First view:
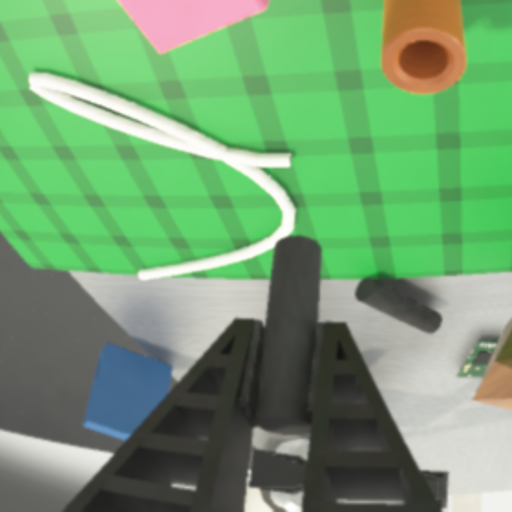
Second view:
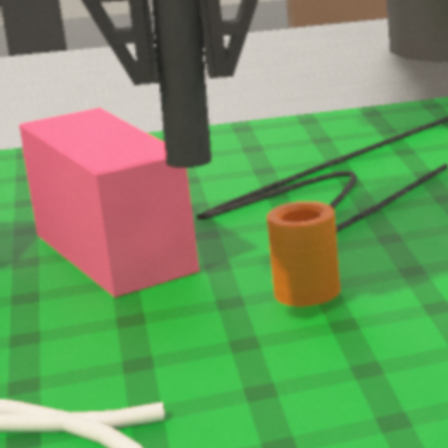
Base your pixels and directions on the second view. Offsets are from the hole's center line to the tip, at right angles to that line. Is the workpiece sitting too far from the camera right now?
No
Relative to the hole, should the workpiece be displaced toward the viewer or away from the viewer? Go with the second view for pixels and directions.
Away from the viewer
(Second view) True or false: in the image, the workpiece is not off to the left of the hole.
False
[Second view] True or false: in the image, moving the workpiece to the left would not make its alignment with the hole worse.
False
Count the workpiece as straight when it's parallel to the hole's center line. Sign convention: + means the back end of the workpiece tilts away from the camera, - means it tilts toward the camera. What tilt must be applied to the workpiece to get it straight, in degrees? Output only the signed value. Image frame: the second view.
-2.1
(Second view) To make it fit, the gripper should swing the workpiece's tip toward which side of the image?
Right
